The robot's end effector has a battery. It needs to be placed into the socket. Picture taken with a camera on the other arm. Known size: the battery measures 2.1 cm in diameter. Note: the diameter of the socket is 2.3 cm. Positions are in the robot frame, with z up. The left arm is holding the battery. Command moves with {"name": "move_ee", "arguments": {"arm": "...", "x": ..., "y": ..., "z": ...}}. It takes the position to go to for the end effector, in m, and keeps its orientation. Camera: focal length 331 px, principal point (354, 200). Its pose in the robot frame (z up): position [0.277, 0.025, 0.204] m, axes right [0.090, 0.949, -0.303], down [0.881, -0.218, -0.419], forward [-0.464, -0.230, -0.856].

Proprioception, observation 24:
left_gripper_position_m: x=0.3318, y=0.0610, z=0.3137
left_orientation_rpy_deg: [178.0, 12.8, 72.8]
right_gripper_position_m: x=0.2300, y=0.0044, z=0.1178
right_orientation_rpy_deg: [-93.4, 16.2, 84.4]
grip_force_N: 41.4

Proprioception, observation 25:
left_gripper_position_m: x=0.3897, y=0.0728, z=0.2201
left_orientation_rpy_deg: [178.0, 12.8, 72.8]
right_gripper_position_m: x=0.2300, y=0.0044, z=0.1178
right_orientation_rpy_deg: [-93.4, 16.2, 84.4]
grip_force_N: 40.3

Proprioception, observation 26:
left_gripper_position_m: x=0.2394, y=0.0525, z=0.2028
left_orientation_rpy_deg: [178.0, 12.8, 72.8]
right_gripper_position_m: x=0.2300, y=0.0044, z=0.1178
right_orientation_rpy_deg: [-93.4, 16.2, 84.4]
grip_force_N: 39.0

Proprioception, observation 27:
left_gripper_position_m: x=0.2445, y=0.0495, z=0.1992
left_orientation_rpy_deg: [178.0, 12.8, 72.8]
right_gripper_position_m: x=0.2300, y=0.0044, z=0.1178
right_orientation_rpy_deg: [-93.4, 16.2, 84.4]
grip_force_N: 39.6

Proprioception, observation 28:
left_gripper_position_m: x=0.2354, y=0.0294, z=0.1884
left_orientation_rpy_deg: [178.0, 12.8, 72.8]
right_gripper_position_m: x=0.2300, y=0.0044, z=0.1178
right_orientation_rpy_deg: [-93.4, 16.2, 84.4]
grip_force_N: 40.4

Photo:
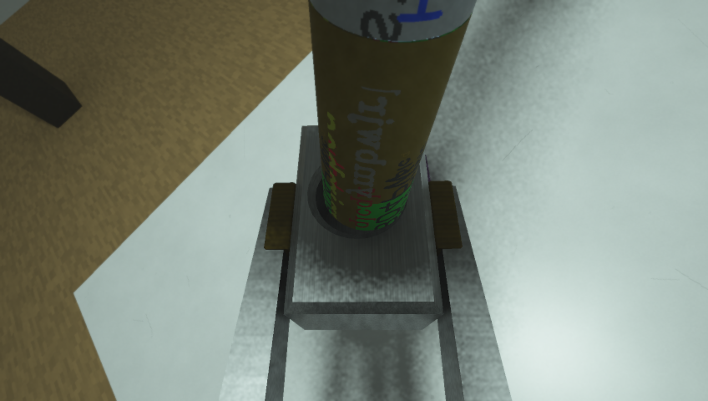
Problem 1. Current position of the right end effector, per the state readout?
x=0.2300, y=0.0044, z=0.1178

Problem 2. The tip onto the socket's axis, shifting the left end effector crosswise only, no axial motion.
{"name": "move_ee", "arguments": {"arm": "left", "x": 0.2328, "y": 0.0277, "z": 0.1889}}
